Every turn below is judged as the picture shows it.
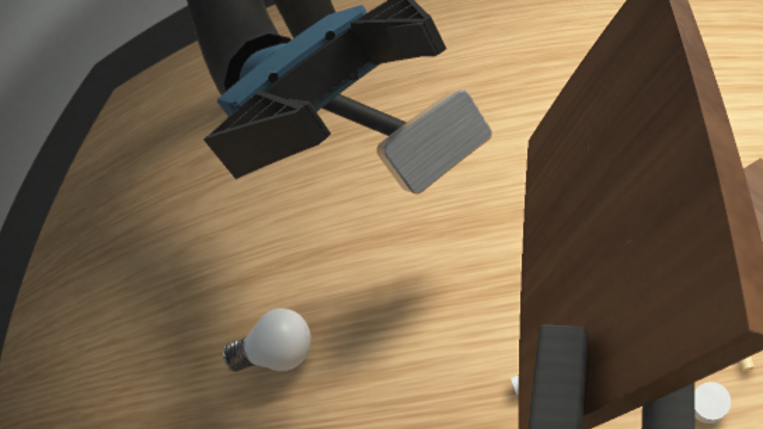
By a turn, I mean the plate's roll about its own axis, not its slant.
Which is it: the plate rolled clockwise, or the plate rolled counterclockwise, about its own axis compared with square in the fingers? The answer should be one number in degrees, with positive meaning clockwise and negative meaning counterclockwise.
+31
